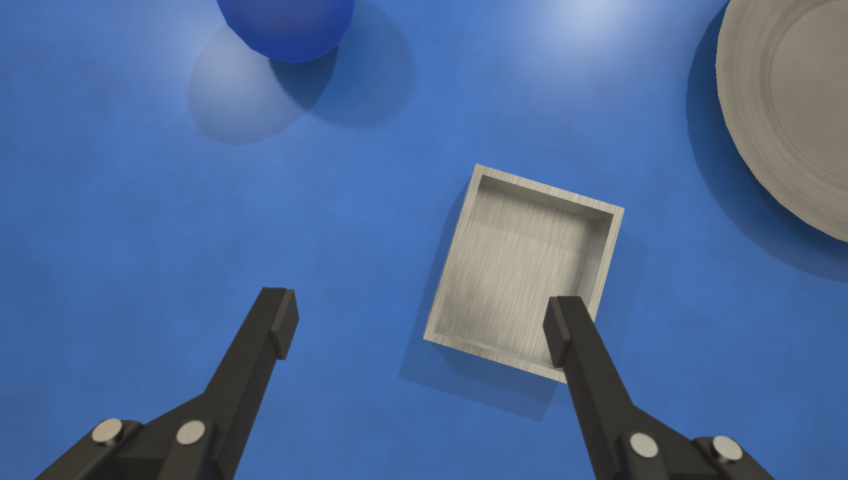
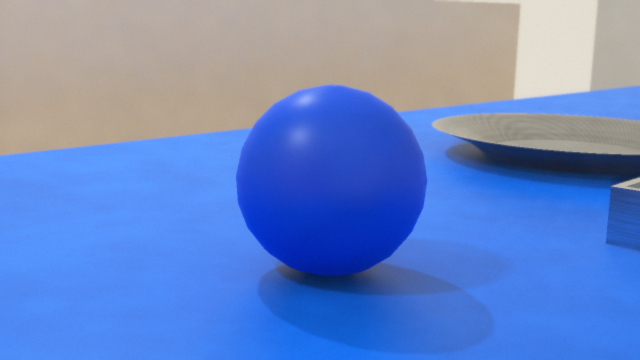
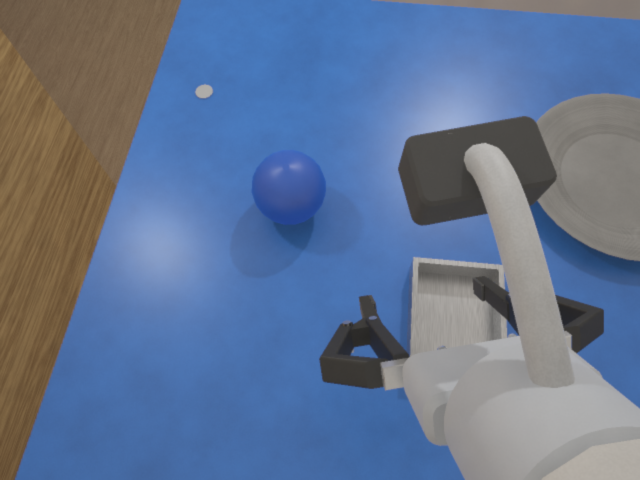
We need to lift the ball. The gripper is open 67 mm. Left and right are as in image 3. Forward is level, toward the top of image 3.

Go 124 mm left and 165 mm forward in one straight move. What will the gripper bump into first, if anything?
Nothing
